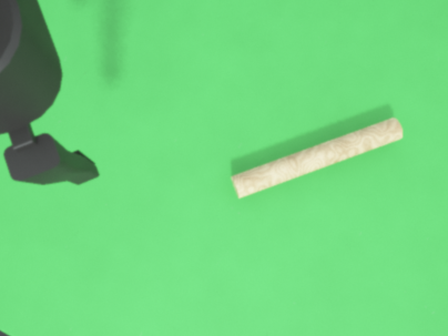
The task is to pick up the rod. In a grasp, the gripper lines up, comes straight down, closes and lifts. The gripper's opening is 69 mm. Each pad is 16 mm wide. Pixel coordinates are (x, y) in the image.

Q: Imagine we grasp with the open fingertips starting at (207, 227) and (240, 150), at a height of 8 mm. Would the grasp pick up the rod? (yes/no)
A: no
